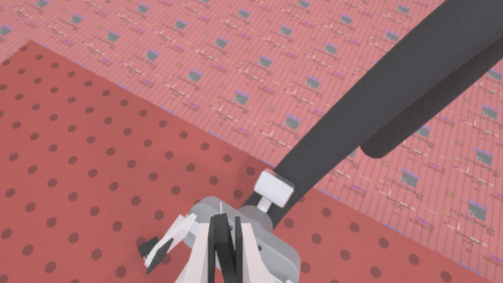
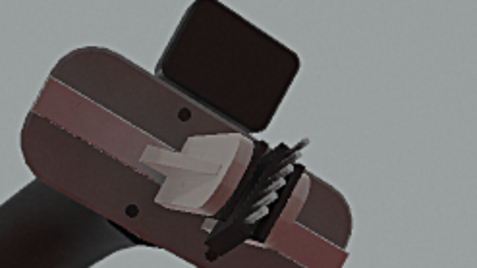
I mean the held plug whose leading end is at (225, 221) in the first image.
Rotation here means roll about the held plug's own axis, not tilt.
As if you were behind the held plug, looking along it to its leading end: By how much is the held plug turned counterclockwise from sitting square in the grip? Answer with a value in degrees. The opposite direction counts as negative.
9.4
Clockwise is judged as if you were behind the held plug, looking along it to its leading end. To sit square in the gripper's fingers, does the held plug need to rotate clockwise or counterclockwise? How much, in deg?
9.4° clockwise
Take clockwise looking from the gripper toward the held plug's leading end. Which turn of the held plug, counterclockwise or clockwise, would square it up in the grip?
clockwise
